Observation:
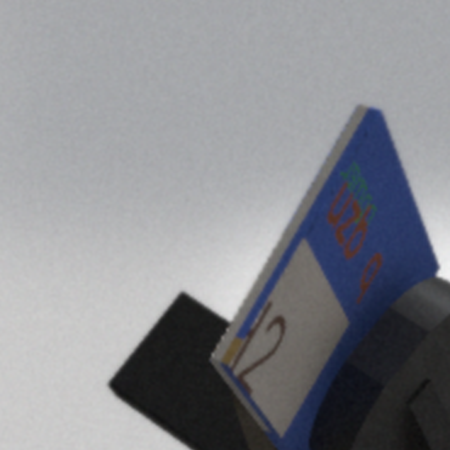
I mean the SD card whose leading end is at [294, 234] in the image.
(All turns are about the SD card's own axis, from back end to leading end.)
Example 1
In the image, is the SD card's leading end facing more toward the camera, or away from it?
toward

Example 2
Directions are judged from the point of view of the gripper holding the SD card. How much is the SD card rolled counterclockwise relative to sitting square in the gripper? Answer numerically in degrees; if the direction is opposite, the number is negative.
-9

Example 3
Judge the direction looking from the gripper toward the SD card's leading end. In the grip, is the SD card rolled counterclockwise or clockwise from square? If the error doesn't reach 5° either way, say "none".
clockwise

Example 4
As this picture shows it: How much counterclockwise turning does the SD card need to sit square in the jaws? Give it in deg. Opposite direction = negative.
-9
